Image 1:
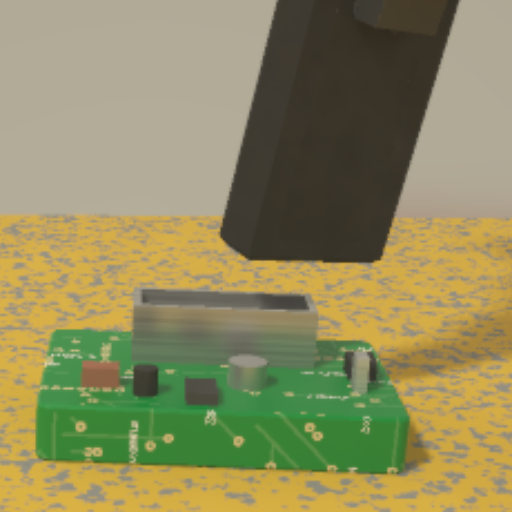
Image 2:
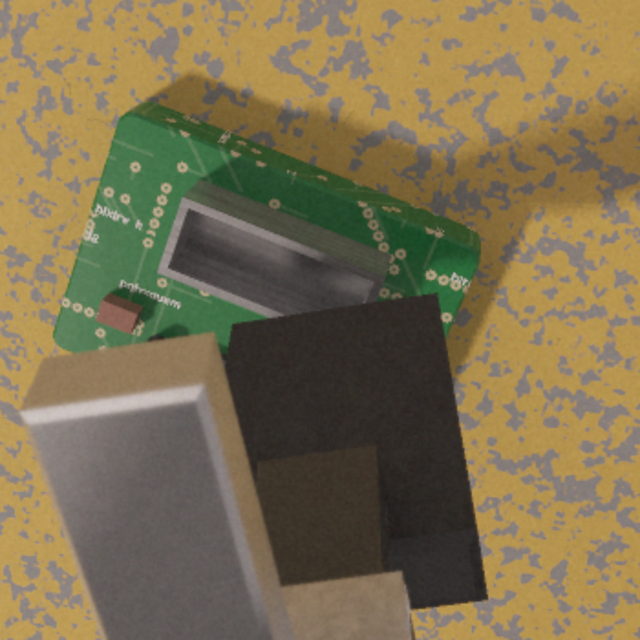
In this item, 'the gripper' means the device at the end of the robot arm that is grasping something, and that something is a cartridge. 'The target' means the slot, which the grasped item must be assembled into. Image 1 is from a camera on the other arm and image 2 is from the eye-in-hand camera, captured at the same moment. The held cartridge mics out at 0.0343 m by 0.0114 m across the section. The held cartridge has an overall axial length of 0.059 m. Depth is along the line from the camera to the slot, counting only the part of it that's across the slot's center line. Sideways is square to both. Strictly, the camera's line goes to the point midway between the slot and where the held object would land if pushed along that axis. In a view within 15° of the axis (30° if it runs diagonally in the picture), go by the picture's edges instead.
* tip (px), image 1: [299, 253]
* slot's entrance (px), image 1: [224, 299]
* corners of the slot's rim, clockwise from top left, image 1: [140, 288], [304, 295], [310, 310], [140, 304]
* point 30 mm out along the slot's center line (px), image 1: [233, 156]
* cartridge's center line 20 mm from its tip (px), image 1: [325, 161]
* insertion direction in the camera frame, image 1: [-0.04, 0.93, 0.36]
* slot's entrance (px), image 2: [269, 275]
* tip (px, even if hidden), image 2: [339, 333]
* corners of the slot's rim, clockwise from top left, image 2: [188, 208], [374, 282], [349, 340], [167, 268]
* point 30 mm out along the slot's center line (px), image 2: [232, 344]
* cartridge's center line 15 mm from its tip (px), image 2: [340, 383]
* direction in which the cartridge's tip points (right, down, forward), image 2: [0.00, -0.43, 0.90]
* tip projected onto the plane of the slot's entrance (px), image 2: [347, 309]
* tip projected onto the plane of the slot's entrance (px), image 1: [295, 303]
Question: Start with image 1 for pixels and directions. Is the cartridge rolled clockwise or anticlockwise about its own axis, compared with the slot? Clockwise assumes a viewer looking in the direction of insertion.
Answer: anticlockwise
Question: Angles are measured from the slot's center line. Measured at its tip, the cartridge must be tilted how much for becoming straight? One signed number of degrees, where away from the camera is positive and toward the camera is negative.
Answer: -4°
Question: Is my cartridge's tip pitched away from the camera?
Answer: Yes.
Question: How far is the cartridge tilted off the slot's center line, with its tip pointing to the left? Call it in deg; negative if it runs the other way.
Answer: 10
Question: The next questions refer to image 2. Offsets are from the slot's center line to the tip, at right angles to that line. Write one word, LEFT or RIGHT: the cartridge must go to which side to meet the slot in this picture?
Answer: LEFT
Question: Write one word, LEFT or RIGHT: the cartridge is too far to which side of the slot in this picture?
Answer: RIGHT
